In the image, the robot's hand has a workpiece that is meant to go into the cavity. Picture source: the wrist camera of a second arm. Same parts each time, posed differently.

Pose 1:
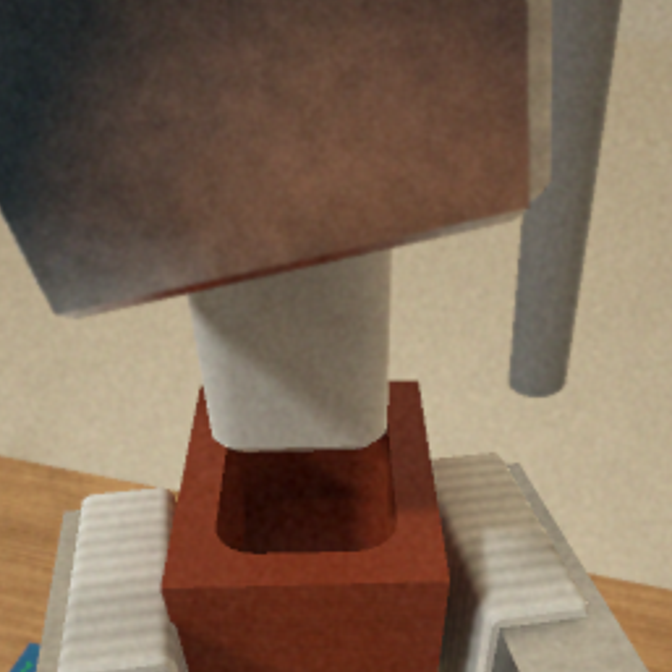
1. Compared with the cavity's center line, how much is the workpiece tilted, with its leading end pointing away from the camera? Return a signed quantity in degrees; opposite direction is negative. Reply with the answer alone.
0.0
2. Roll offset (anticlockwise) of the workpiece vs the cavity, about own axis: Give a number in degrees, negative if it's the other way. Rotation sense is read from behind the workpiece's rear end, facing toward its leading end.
0.0
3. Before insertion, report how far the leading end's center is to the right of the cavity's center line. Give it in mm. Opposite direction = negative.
0.0
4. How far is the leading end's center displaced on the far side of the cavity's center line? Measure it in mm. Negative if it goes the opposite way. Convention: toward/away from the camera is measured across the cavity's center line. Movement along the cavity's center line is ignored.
0.0
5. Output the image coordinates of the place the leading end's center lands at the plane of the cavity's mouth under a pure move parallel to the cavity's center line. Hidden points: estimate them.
(307, 469)
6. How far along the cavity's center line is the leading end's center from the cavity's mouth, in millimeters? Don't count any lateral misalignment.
8.6 mm

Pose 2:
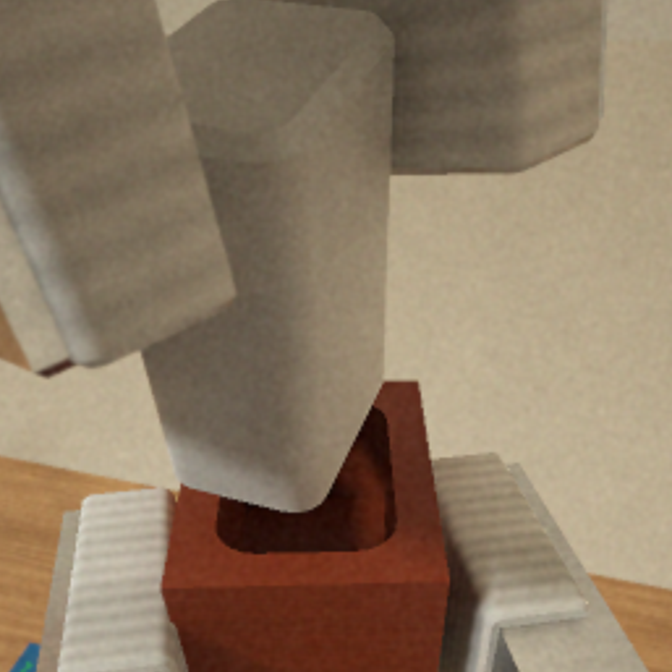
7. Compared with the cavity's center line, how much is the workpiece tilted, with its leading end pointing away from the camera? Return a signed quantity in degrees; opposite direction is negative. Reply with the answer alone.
6.0
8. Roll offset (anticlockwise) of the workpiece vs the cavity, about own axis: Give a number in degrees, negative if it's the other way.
-20.5
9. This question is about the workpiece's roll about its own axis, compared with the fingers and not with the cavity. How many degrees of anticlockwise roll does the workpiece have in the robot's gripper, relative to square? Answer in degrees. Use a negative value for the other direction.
27.4
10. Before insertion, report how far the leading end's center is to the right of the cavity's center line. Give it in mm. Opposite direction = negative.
-1.8
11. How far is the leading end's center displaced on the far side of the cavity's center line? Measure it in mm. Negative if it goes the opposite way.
0.6
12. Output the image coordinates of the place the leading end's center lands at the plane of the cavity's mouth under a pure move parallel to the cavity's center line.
(288, 466)
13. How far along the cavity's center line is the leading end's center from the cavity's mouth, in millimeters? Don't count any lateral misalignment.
4.0 mm

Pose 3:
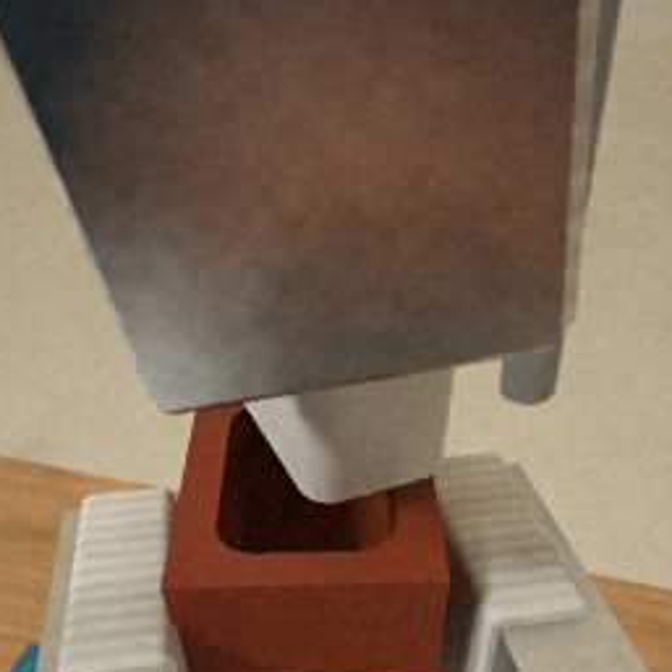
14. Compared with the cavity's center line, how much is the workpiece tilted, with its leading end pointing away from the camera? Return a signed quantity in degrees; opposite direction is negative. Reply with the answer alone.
0.4
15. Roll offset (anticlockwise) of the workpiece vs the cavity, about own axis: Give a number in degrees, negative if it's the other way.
23.3
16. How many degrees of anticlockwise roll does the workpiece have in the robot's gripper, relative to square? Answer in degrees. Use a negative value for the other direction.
23.3
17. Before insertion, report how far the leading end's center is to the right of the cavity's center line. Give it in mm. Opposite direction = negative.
2.9
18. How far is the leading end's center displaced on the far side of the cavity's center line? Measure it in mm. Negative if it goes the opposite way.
3.0
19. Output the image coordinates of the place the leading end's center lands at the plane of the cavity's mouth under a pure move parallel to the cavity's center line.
(337, 448)
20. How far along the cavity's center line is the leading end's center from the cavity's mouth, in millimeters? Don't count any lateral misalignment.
1.6 mm

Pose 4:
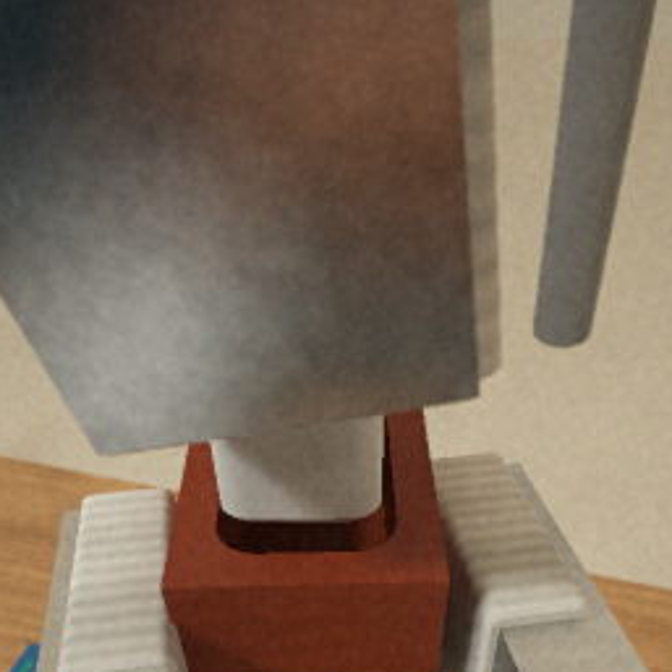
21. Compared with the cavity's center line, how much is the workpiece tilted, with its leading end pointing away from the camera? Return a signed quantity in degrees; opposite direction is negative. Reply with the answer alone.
-5.4
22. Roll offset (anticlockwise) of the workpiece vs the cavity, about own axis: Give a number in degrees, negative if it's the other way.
-2.2
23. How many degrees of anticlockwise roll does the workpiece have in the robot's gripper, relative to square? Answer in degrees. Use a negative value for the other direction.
0.1
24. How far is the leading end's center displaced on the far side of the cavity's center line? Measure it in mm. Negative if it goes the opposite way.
-0.4
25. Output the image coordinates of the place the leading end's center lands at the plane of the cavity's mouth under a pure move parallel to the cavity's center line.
(307, 472)
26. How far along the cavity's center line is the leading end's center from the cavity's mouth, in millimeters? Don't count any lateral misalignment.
1.0 mm
